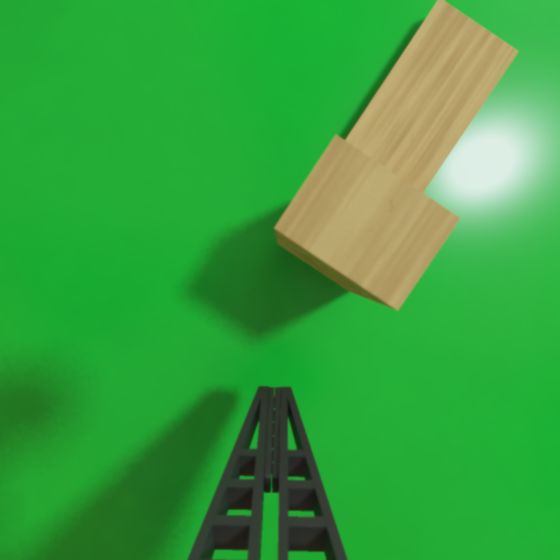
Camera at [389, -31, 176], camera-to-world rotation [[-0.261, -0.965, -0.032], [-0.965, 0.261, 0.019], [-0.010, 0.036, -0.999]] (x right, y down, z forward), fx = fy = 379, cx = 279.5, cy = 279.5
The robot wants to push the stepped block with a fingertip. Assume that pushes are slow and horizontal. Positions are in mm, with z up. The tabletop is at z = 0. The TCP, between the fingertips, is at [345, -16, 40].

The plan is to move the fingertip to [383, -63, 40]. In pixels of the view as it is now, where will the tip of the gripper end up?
[375, 258]

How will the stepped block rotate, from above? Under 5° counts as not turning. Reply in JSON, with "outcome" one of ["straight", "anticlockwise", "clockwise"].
{"outcome": "anticlockwise"}
